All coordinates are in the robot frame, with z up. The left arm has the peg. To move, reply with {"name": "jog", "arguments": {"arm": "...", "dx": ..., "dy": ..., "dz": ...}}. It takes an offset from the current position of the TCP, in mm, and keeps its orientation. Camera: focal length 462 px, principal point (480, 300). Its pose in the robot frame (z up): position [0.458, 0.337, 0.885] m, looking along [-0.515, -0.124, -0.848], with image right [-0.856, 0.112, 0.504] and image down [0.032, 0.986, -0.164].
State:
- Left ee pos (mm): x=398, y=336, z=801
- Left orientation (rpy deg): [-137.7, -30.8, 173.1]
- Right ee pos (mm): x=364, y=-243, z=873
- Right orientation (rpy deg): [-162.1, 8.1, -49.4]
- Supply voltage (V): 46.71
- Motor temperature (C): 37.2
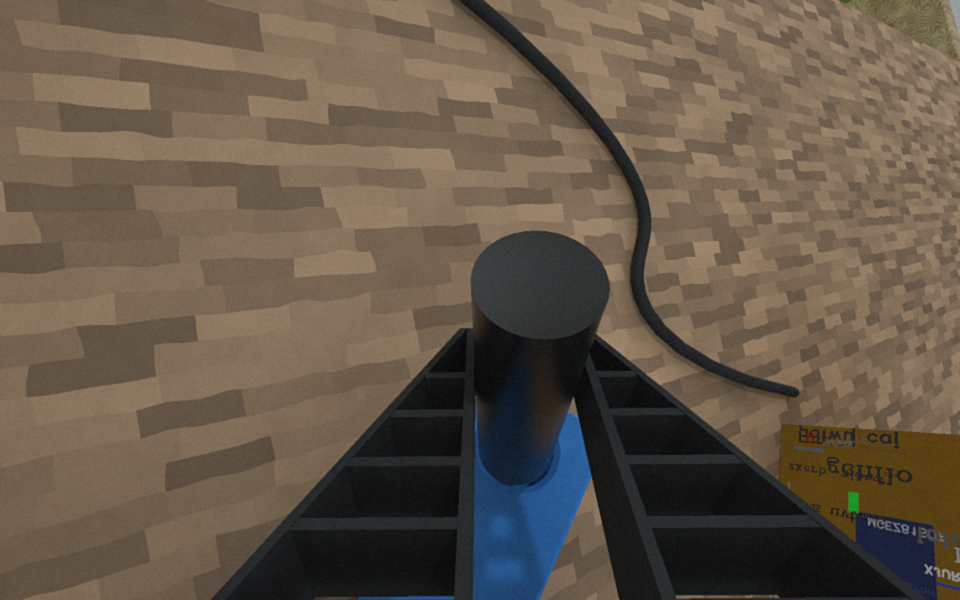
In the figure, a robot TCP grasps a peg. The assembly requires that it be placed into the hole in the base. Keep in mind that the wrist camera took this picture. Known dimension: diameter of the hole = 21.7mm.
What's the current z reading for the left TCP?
801

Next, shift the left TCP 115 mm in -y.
{"name": "jog", "arguments": {"arm": "left", "dx": 0, "dy": -115, "dz": 0}}
